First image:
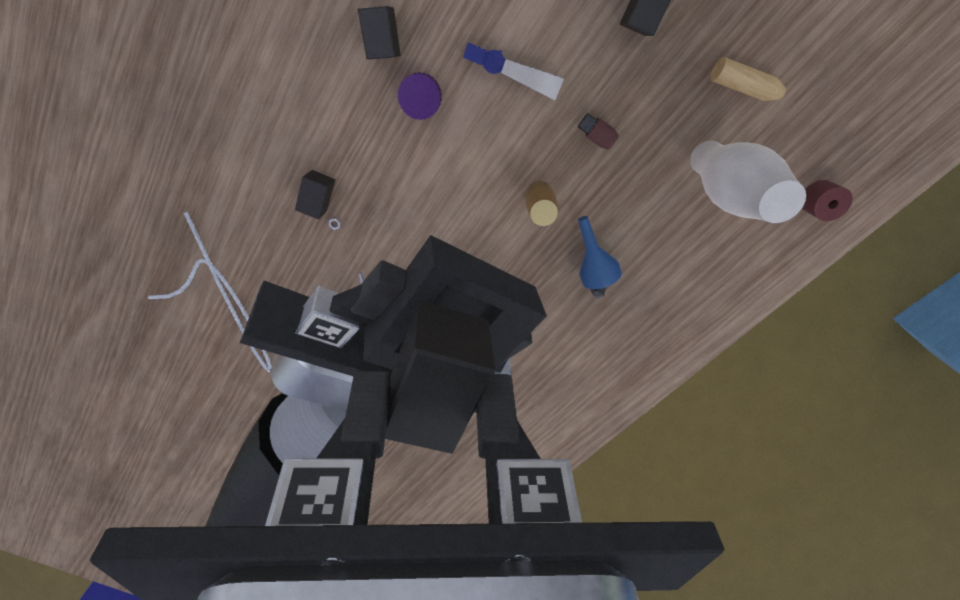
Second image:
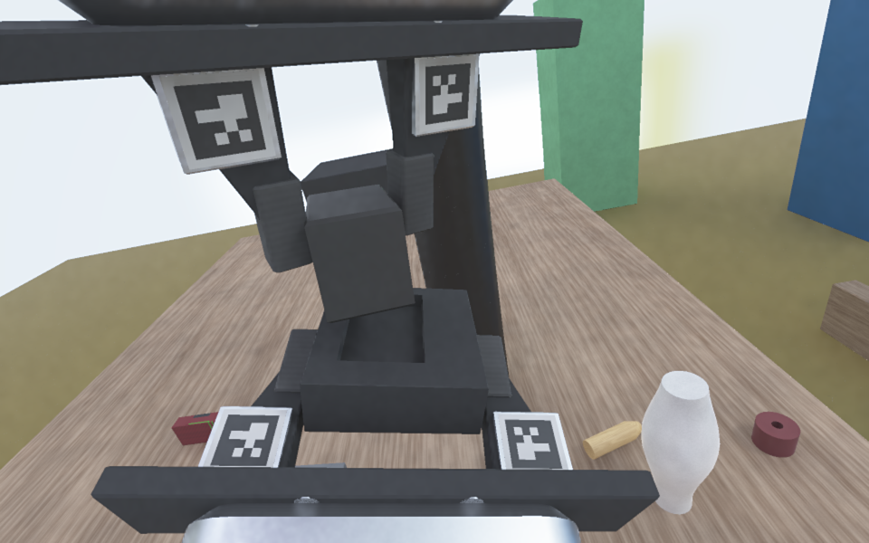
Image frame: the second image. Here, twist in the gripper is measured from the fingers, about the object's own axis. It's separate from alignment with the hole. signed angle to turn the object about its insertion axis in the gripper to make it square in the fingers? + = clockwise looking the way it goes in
-17°
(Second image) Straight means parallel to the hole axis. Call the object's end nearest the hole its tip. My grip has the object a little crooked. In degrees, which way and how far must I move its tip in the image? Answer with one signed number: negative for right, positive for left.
10°
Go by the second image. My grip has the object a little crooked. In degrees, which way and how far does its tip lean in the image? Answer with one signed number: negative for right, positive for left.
-10°
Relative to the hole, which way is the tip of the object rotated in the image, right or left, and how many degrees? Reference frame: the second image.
Right, 10 degrees
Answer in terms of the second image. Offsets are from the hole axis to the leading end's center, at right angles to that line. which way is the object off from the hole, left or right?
left
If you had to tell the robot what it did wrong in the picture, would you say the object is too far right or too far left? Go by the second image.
I'd say it's too far left.
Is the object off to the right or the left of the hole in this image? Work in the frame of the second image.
The left
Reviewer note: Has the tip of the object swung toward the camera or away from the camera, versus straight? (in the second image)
The tip has swung 7° toward the camera.
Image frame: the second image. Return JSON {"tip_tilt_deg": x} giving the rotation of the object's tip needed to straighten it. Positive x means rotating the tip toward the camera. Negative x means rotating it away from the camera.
{"tip_tilt_deg": -7}
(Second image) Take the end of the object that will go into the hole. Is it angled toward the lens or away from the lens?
Toward the lens
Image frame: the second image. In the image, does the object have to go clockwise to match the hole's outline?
Yes.
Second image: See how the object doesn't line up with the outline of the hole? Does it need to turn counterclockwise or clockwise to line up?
clockwise
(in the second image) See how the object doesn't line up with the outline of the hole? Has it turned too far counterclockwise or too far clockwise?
counterclockwise
